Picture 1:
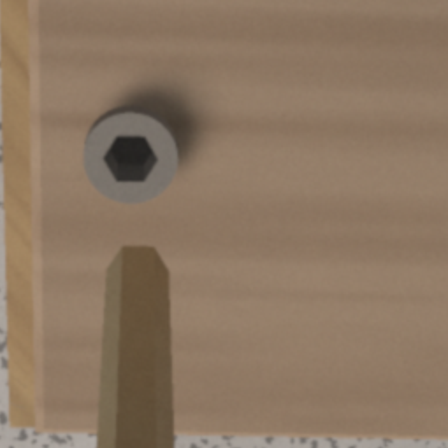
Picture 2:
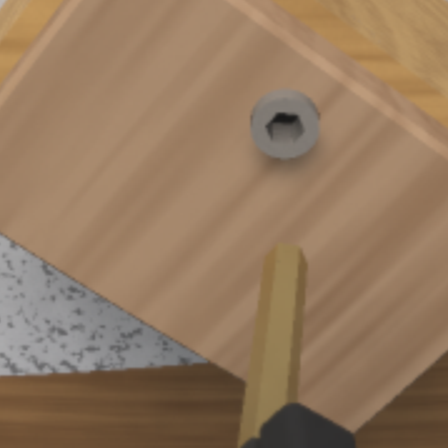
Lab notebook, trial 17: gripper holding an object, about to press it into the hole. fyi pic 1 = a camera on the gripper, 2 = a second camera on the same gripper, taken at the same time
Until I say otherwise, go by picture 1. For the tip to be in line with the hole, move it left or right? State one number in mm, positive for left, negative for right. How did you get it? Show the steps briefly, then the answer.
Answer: Tip at (137, 268), hole at (130, 159)
Gap along the axis ≈ 36.8 mm
Pushed straight in, it lands at (140, 157)
Its miss has a component of 10.2 px right
Scale that way ≈ 8.03 px/mm
Offset = 10.2 / 8.03 = 1.3 mm
=> 1.3
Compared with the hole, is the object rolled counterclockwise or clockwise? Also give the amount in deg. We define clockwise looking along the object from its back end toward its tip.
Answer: 0°
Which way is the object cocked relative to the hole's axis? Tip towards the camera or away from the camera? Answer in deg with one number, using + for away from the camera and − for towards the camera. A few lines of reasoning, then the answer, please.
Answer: If it were straight, the object would be seen about 22° from end-on
It's seen about 28° from end-on
Its back end leans 28 - 22 = 6° away from the camera, so its tip points towards the camera
=> -6
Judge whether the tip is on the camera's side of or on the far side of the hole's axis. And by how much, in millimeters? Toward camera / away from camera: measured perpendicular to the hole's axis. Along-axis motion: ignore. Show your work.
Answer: Picture 1: tip at (137, 268), hole at (130, 159)
Picture 2: tip at (286, 258), hole at (285, 128)
Let g be the gap along the axis, d the offset away from picture 1's camera, and s the offset to the right in picture 1
s ≈ 1.3 mm
In picture 1 it looks 10.8 mm out along the axis: 0.3 g + 0.95 d - 0.01 s = 10.8
In picture 2 it looks 18.6 mm out along the axis: 0.48 g - 0.59 d + 0.65 s = 18.6
Solving: g = 36.7 mm, d = -0.2 mm
=> camera's side, 0.2 mm
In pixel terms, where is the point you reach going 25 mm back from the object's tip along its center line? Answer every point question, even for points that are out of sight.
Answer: (136, 407)
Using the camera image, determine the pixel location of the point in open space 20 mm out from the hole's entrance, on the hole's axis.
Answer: (127, 213)
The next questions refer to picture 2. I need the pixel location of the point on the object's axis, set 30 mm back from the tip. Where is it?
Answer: (271, 390)
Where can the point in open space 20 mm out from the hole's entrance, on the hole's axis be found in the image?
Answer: (288, 190)
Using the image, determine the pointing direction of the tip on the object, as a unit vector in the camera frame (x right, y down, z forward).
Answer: [0.08, -0.32, 0.94]
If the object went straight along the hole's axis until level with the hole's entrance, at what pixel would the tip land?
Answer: (281, 134)
